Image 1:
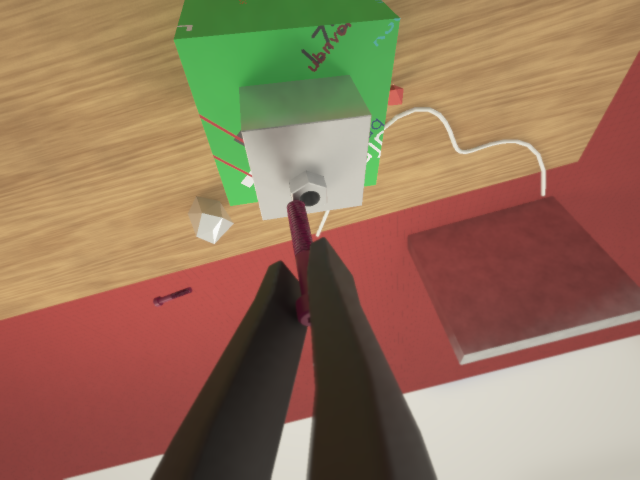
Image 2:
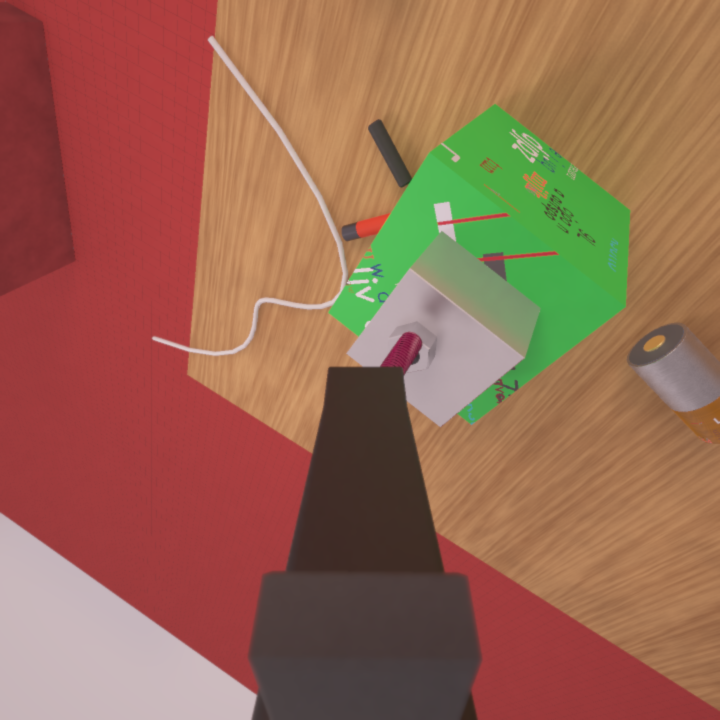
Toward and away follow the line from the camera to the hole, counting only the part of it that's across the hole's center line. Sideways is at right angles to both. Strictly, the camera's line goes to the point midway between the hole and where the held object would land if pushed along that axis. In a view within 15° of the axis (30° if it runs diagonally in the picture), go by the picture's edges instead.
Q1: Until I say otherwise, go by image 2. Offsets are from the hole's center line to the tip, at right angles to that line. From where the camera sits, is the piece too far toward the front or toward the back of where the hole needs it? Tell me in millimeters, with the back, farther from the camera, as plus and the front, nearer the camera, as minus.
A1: -6.6 mm
